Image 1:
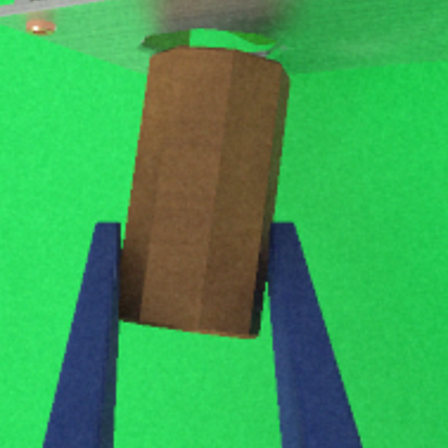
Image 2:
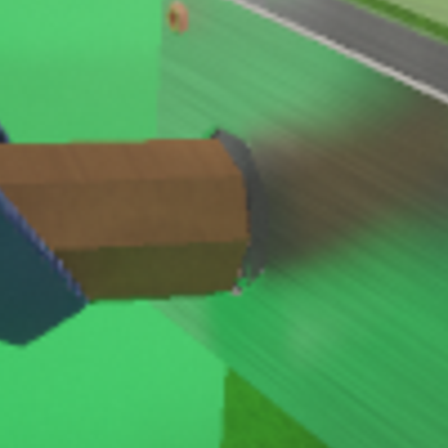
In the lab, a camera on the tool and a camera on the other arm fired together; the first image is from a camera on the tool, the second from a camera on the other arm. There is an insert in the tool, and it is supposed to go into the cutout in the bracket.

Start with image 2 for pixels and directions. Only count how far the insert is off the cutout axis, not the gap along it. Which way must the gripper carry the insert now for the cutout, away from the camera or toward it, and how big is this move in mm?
Away from the camera, 1.6 mm.
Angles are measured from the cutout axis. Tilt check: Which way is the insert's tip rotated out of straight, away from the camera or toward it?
The tip is rotated 2° toward the camera.
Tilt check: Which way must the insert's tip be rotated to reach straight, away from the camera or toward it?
The tip must be rotated 2° away from the camera.
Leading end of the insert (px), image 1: (221, 64)
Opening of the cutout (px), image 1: (211, 48)
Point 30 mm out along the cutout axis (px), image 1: (205, 245)
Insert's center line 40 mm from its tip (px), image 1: (186, 329)
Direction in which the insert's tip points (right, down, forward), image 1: [0.14, -0.98, 0.15]
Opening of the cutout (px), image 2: (225, 210)
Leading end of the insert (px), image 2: (214, 218)
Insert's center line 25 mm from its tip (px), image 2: (39, 226)
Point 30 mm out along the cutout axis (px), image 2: (21, 240)
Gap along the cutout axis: 2.6 mm
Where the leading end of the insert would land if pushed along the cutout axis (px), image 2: (231, 215)
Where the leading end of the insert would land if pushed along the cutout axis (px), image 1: (222, 47)
